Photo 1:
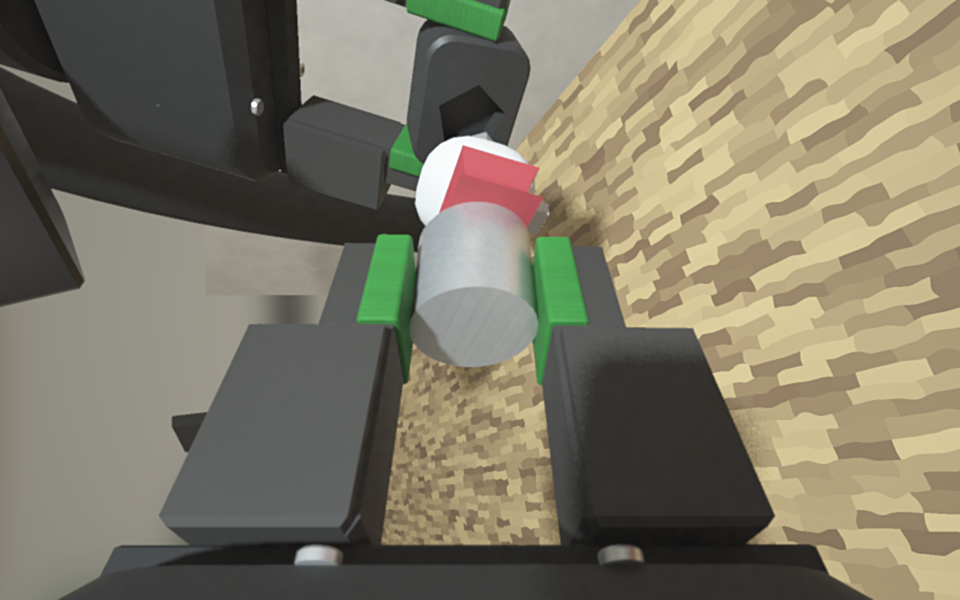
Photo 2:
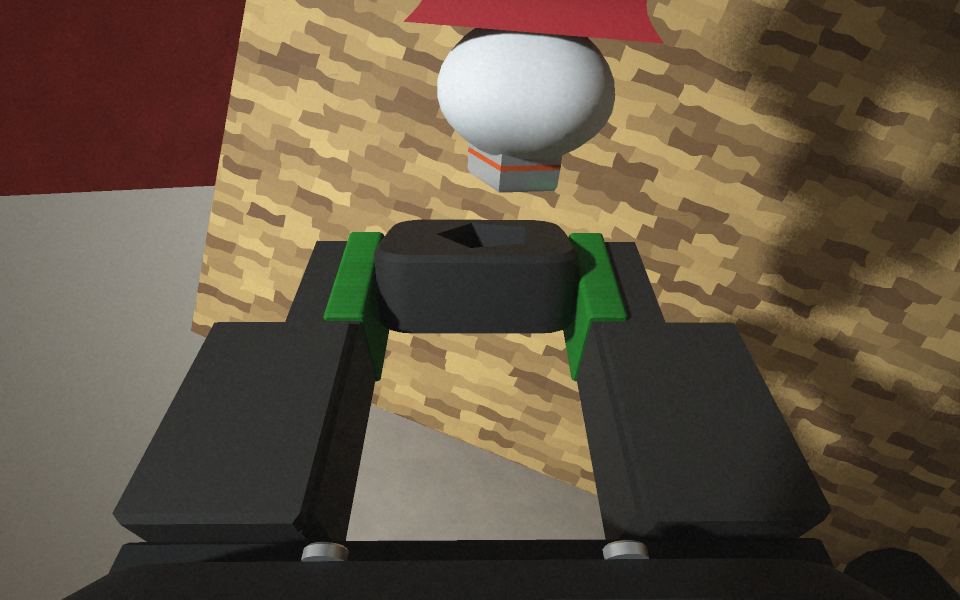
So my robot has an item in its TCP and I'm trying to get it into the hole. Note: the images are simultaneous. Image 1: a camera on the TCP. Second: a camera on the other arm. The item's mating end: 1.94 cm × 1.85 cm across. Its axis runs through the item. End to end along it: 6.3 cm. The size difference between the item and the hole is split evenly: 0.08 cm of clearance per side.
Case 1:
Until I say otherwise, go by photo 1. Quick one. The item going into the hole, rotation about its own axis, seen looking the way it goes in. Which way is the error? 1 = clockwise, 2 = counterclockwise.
1
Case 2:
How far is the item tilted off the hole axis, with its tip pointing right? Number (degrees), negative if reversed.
12.3
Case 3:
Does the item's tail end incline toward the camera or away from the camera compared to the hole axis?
toward
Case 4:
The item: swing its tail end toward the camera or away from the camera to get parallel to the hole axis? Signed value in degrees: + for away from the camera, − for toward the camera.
4.0
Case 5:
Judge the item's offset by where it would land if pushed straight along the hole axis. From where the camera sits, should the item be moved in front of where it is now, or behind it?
in front
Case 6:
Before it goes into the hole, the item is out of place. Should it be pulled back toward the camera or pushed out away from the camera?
Pulled back
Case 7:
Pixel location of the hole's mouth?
[470, 120]
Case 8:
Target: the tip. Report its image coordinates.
[475, 159]
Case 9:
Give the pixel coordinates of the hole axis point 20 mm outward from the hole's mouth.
[485, 157]
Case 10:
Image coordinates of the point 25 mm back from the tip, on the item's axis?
[474, 214]
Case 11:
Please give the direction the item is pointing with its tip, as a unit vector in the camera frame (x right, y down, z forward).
[-0.01, -0.79, 0.62]
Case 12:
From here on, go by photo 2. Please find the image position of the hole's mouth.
[487, 234]
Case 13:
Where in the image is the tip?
[515, 177]
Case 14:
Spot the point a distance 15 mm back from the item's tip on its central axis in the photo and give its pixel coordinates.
[524, 101]
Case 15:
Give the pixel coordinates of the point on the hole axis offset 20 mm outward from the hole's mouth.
[488, 138]
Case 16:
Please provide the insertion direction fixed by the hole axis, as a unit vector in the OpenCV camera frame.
[-0.01, 0.92, 0.39]
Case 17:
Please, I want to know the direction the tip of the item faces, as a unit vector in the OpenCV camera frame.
[-0.07, 0.81, 0.58]
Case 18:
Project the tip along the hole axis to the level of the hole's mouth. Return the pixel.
[513, 234]
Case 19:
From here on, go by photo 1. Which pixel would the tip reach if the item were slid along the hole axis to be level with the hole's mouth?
[466, 137]
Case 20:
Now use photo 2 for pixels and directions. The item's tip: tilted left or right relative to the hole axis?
left
